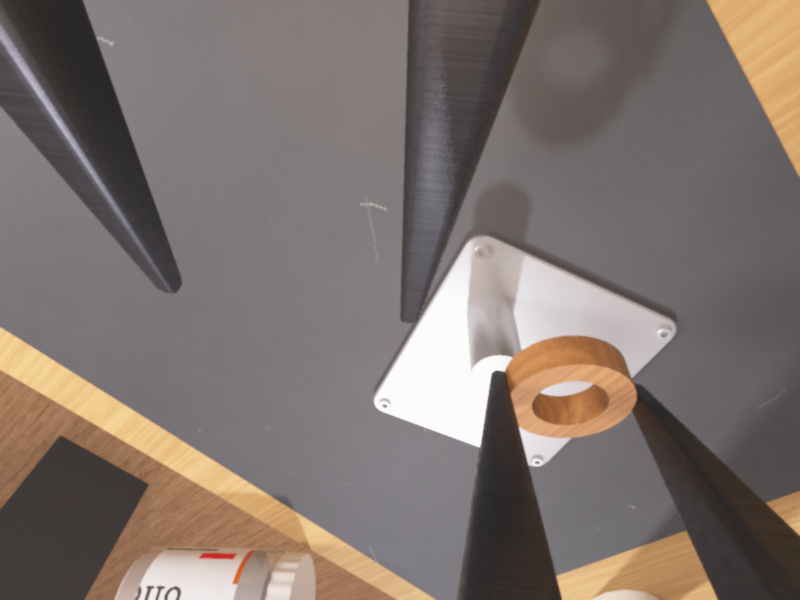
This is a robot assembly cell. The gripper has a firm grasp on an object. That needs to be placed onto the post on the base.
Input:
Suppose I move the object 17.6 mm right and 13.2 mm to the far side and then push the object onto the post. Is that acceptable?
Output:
No. That move goes the wrong way. Tilt the object's back end 2 degrees right and 9 degrees to the near side, pivoting on its leading end. Shift the object 17.6 mm left and 13.2 mm to the far side. Then guide it straight on.
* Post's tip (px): (498, 376)
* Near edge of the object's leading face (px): (557, 335)
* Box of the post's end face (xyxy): [470, 355, 526, 396]
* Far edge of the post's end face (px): (503, 396)
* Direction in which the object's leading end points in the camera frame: [0.06, -0.68, 0.73]
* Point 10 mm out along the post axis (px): (501, 400)
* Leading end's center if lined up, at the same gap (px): (504, 419)
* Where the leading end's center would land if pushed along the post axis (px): (551, 333)
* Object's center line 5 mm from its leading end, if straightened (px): (567, 388)
